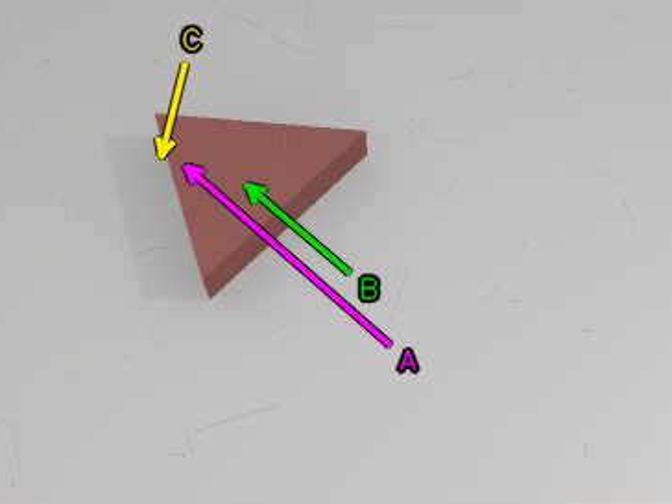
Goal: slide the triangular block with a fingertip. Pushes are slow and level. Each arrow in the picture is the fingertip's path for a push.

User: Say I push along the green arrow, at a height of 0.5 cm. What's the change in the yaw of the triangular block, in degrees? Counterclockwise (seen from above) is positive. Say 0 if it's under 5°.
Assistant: 0
